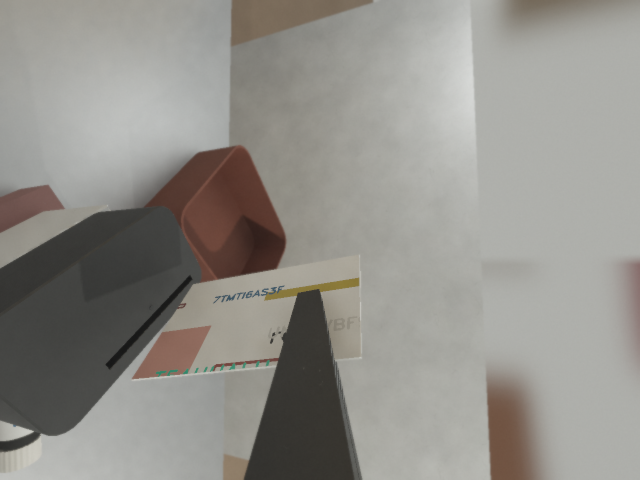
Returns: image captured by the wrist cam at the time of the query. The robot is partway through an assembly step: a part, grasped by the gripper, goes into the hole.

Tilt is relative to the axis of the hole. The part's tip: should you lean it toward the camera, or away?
away

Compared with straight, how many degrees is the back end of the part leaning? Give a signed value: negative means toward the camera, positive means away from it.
+4°

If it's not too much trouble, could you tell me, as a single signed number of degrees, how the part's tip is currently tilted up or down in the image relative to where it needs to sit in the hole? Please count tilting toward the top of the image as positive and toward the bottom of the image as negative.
-11°

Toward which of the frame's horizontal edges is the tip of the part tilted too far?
Toward the bottom edge

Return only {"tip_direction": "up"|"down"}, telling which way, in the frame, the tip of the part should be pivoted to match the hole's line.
{"tip_direction": "up"}

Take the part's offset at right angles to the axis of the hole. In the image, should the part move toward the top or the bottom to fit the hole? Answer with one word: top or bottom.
top

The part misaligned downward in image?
Yes

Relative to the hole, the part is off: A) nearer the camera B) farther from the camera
A

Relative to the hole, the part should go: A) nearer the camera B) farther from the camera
B
